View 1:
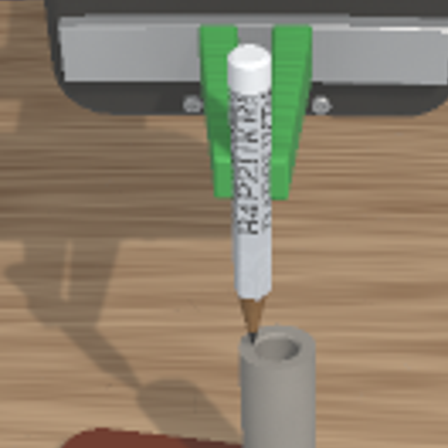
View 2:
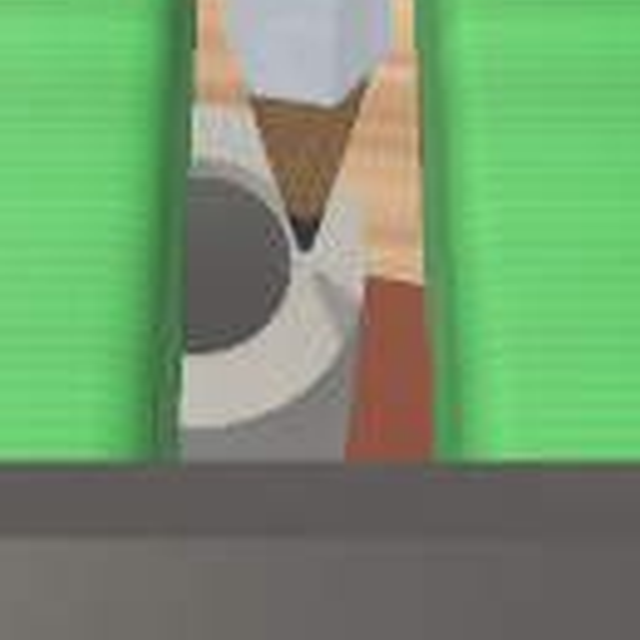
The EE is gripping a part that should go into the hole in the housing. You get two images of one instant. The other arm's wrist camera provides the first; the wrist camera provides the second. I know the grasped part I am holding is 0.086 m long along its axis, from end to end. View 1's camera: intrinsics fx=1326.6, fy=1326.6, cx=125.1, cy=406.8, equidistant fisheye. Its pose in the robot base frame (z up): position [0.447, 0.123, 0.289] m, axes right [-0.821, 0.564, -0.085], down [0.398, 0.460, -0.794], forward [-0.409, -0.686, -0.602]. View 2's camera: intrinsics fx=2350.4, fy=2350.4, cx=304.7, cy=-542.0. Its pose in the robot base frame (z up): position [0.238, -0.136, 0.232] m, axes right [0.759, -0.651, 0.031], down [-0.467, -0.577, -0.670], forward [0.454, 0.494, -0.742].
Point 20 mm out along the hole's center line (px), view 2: (199,98)
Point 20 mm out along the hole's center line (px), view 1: (275,279)
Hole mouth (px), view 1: (277,346)
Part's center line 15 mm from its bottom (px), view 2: (305,84)
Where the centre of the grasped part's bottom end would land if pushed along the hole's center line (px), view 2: (304,255)
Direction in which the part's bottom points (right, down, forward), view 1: [0.07, 0.67, 0.74]
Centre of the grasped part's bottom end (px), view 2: (305,245)
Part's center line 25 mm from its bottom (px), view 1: (252,268)
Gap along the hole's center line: 1 mm

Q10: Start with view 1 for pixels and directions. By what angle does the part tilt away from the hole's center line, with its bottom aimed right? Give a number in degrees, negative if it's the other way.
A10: -1
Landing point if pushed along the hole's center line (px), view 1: (252,347)
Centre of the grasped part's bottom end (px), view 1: (252,342)
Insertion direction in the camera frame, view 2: [-0.03, 0.67, 0.74]
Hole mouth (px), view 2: (200,257)

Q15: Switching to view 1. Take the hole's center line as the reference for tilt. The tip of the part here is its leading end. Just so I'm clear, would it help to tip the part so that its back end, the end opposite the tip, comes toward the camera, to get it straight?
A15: No

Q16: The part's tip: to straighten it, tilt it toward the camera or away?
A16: Toward, by 10°.
